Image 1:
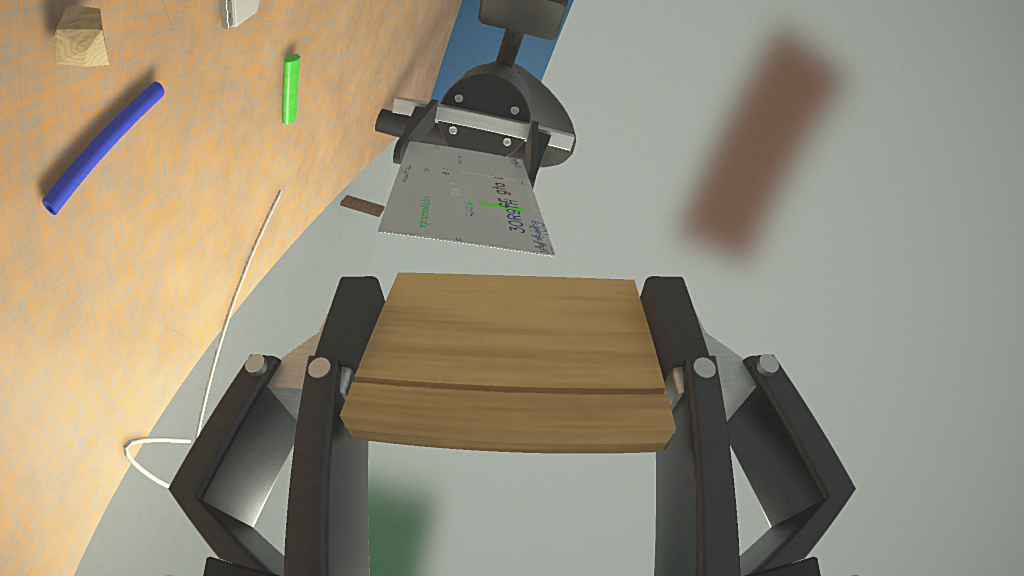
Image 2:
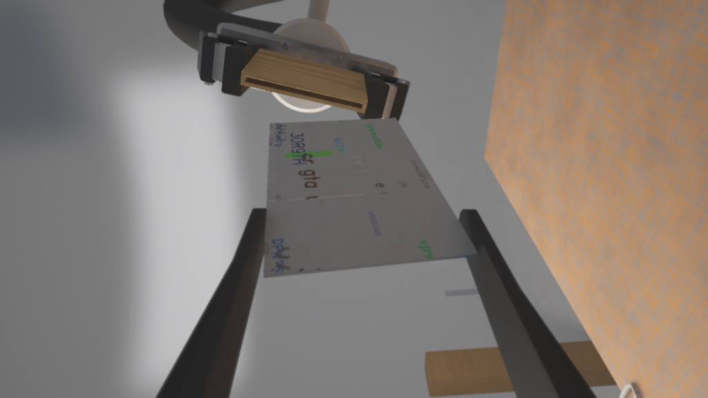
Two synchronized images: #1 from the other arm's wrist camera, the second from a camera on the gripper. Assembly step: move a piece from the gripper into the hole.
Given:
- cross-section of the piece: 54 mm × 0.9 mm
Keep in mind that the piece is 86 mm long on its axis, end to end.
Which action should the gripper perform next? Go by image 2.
Tilt the piece's rear end 8 degrees left, pivoting on its leading end. Turn it 13 degrees clockwise, as seen from its rear end. Move the piece 15 mm left and 2 mm toward the camera. Then guide it straight in.
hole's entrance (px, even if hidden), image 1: (515, 285)
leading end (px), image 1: (468, 243)
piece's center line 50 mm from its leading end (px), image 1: (466, 179)
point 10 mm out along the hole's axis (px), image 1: (516, 264)
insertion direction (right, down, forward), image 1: [-0.04, 0.59, -0.80]
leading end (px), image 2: (334, 121)
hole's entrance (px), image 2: (305, 93)
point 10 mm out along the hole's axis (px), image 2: (303, 100)
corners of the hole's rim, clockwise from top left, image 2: (245, 76), (363, 104), (361, 108), (244, 81)
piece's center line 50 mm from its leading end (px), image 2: (352, 185)
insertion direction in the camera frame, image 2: [-0.02, -0.56, 0.83]
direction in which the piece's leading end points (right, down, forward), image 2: [-0.16, -0.58, 0.80]
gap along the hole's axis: 22 mm
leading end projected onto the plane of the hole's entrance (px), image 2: (335, 102)
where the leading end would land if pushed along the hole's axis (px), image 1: (457, 288)

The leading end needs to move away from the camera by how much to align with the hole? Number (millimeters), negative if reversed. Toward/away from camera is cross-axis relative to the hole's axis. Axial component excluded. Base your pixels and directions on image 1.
-3

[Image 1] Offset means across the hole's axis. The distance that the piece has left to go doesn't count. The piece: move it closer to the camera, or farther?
Closer
